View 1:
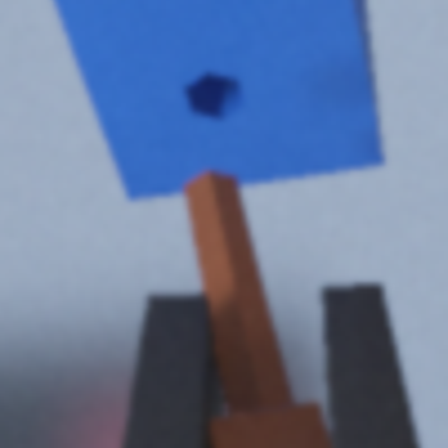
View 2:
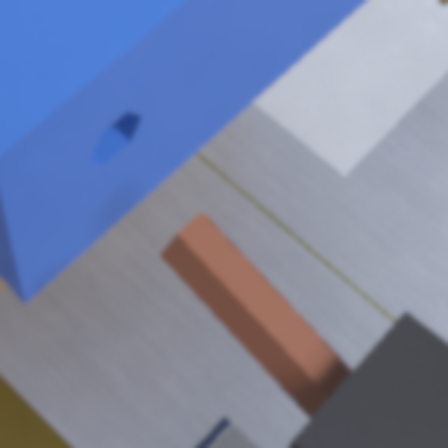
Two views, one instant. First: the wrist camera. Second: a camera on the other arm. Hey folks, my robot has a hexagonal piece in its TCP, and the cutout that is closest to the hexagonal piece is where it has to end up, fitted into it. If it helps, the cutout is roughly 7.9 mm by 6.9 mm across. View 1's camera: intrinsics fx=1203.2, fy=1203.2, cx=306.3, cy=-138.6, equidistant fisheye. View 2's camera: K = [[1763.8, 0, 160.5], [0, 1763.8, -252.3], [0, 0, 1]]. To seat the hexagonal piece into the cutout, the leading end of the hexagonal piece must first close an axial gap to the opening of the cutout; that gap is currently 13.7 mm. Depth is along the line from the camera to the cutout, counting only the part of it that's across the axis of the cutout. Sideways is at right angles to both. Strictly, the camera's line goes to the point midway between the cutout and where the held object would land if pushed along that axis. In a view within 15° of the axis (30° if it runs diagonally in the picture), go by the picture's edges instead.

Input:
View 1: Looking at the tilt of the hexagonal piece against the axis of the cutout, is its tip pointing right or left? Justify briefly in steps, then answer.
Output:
Tip at (211, 192)
30 mm back along its center line: (257, 396)
If it were straight, that would be at (200, 406)
The difference has a component of 56.1 px right
At about 10.45 px/mm, that's 56.1 / 10.45 = 5.4 mm
Its rear end leans asin(5.4 / 30) = 10° that way, so its tip points left
=> Left
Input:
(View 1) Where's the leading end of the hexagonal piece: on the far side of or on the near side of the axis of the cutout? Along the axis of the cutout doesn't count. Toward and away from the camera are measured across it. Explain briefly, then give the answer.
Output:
View 1: tip at (211, 192), cutout at (214, 96)
View 2: tip at (182, 234), cutout at (116, 138)
Let g be the gap along the axis, d the offset away from view 1's camera, and s the offset to the right in view 1
s ≈ 0.3 mm
In view 1 it looks 11.0 mm out along the axis: 0.65 g + 0.76 d = 11.0
In view 2 it looks 12.1 mm out along the axis: 0.92 g - 0.22 d + 0.32 s = 12.1
Solving: g = 13.7 mm, d = 2.8 mm
=> Far side
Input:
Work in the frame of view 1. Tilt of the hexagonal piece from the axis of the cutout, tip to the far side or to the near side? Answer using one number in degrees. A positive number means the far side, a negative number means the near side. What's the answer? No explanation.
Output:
3
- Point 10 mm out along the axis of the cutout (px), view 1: (211, 152)
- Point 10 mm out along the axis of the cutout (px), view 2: (178, 197)
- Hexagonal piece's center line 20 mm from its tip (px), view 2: (316, 378)
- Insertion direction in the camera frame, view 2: [-0.69, -0.53, 0.50]
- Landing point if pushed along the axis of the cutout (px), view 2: (96, 152)
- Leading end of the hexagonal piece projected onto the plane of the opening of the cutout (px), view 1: (216, 114)
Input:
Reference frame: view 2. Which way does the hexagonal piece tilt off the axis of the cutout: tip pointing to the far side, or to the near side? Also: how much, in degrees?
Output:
Near side, 10°
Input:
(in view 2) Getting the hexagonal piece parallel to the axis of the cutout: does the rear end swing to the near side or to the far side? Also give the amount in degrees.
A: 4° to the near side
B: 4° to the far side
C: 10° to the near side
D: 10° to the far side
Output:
C
